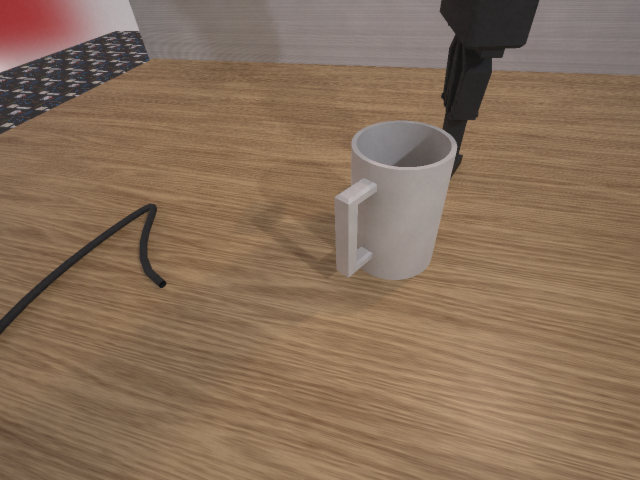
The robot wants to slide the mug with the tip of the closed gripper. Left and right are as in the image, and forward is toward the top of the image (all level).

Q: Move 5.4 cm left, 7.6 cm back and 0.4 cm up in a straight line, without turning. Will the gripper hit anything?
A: Yes
